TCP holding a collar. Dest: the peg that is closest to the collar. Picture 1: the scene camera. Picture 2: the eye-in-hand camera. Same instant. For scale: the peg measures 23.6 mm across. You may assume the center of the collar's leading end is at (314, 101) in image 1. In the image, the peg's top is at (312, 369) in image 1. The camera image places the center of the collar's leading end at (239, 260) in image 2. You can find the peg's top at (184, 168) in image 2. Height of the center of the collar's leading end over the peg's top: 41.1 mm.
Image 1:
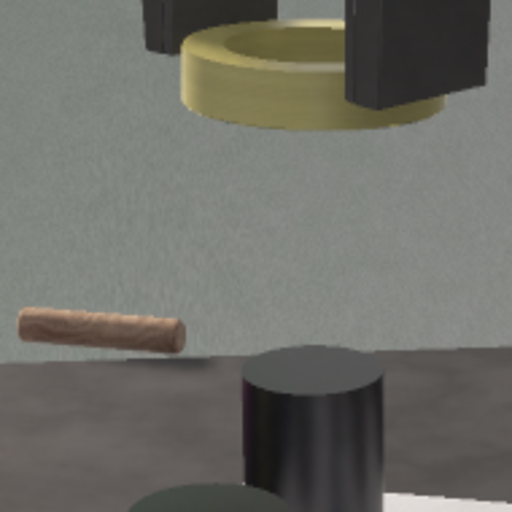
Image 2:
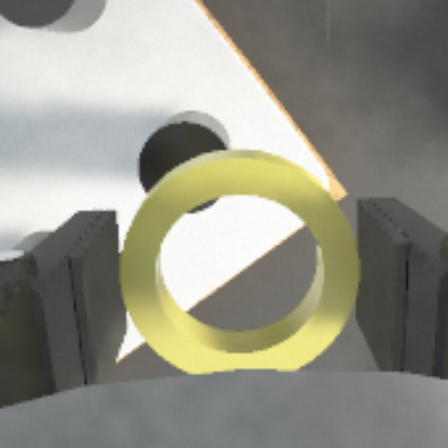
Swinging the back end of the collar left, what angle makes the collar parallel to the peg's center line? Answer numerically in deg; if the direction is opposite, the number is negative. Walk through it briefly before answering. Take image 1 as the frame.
Leading end at (314, 101)
10 mm back along its center line: (315, 42)
If it were straight, that would be at (313, 42)
The difference has a component of 2.0 px right
At about 6.05 px/mm, that's 2.0 / 6.05 = 0.3 mm
Its back end leans asin(0.3 / 10) = 2° that way, so its leading end points left
Answer: 2
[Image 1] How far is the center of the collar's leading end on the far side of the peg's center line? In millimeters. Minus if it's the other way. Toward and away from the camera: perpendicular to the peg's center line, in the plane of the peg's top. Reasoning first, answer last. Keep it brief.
Leading end at (314, 101), peg at (312, 369)
Gap along the axis ≈ 41.1 mm
Pushed straight on, it lands at (317, 333)
Its miss has a component of 35.4 px away from the camera
Scale that way ≈ 2.02 px/mm
Offset = 35.4 / 2.02 = 17.5 mm
Answer: 17.5
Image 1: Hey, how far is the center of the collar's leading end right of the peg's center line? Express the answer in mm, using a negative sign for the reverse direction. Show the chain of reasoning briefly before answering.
Leading end at (314, 101), peg at (312, 369)
Gap along the axis ≈ 41.1 mm
Pushed straight on, it lands at (317, 333)
Its miss has a component of 5.5 px right
Scale that way ≈ 5.92 px/mm
Offset = 5.5 / 5.92 = 0.9 mm
Answer: 0.9
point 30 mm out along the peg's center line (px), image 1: (309, 195)
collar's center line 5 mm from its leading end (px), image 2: (239, 269)
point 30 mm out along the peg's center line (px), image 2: (174, 191)
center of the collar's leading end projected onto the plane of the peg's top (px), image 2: (237, 213)
